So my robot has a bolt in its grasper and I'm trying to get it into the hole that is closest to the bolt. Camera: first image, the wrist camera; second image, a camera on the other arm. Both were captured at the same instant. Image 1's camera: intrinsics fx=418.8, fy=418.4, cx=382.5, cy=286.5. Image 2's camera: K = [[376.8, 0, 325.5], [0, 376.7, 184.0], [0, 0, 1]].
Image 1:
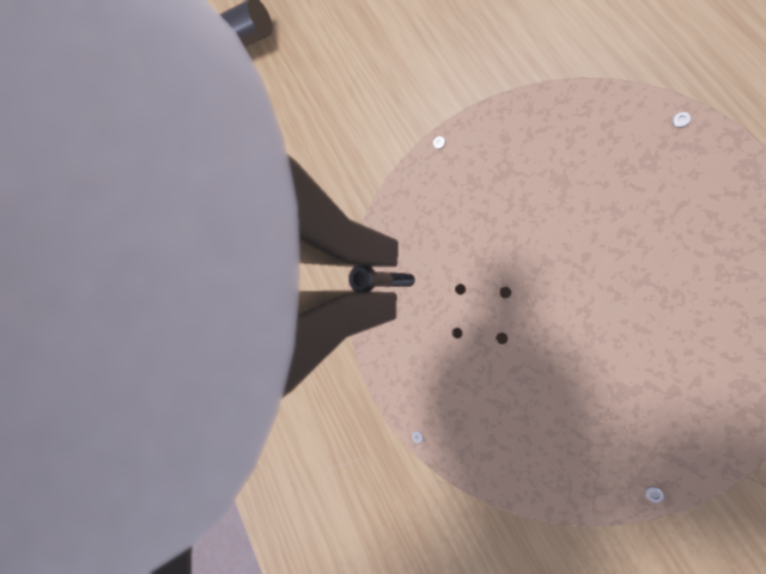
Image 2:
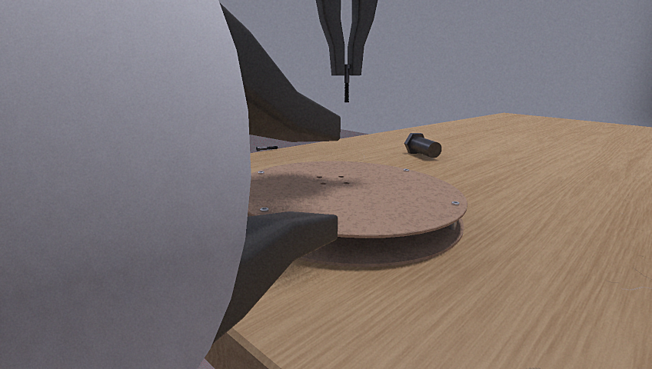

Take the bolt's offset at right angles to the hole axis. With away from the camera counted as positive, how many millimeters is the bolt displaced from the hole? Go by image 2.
-2 mm
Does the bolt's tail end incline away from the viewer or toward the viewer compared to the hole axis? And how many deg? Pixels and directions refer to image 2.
0°
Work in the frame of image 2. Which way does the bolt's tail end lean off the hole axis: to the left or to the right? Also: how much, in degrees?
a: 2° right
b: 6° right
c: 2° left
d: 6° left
c
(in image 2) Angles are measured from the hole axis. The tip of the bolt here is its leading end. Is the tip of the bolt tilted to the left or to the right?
The tip is tilted to the right.
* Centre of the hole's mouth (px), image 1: (460, 289)
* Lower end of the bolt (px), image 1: (409, 280)
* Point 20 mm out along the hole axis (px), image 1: (445, 287)
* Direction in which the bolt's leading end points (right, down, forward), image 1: [0.46, 0.00, 0.89]
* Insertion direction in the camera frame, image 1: [0.45, 0.04, 0.89]
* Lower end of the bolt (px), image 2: (346, 102)
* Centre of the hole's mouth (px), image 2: (341, 176)
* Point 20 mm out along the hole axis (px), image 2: (342, 152)
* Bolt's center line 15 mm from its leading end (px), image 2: (346, 82)
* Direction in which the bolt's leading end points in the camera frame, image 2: [0.01, 0.96, 0.29]
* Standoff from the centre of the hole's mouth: 60 mm
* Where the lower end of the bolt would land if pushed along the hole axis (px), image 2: (343, 177)
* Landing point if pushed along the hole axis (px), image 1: (466, 287)
